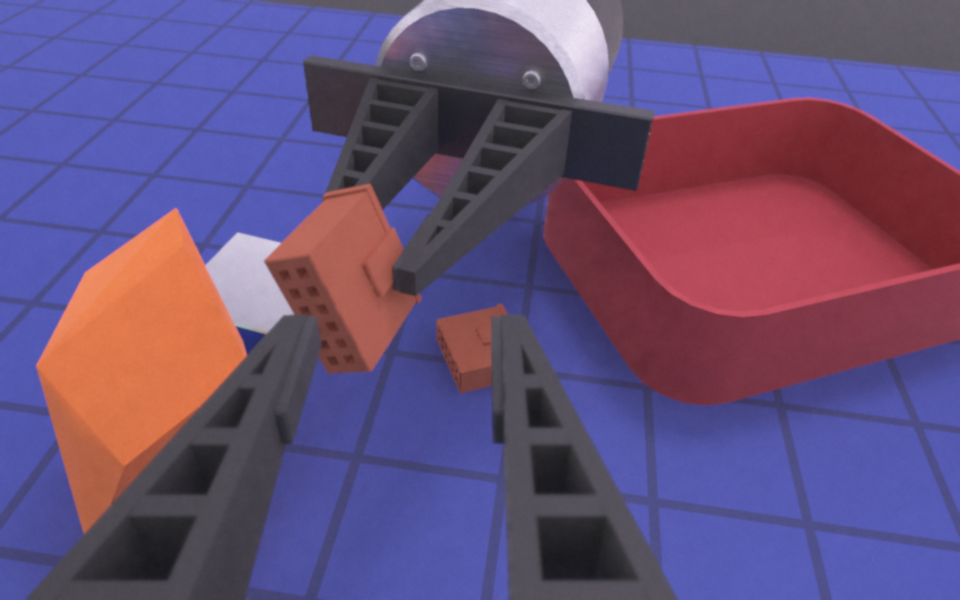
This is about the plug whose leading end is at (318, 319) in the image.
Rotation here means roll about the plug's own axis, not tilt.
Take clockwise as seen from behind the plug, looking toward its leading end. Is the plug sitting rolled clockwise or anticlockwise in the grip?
Clockwise

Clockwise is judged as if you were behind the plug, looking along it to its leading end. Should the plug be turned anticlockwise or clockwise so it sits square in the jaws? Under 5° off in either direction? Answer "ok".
Anticlockwise

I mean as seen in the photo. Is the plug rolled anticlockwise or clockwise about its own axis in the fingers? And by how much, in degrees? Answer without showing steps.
22° anticlockwise
